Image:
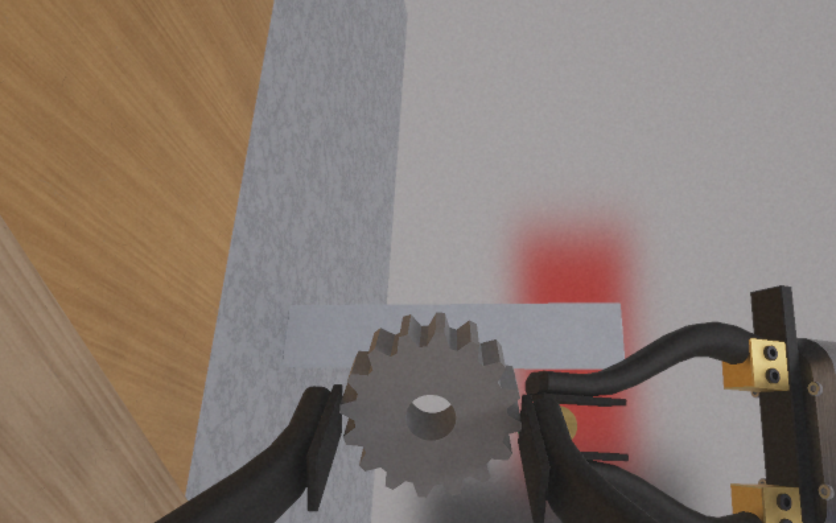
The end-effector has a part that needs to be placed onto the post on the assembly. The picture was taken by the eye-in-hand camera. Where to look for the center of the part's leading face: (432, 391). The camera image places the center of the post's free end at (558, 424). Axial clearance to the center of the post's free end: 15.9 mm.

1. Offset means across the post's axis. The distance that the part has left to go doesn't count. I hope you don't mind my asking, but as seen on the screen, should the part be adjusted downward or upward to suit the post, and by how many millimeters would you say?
Downward, 8.0 mm

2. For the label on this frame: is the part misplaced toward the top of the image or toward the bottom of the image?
Top

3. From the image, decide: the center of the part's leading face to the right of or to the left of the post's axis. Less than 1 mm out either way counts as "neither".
Left

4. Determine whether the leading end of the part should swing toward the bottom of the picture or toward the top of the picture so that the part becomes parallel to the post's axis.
Down

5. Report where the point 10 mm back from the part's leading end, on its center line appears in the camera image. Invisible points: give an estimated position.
(431, 410)

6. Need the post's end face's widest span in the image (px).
40 px

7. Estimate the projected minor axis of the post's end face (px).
37 px

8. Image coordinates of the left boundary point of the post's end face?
(539, 425)

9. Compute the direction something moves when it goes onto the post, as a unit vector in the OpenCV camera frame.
[0.06, 0.27, 0.96]

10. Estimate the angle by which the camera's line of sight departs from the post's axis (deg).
6.7°

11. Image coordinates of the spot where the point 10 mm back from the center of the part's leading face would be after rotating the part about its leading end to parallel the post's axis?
(429, 388)

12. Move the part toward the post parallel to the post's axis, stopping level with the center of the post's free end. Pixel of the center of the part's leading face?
(436, 395)
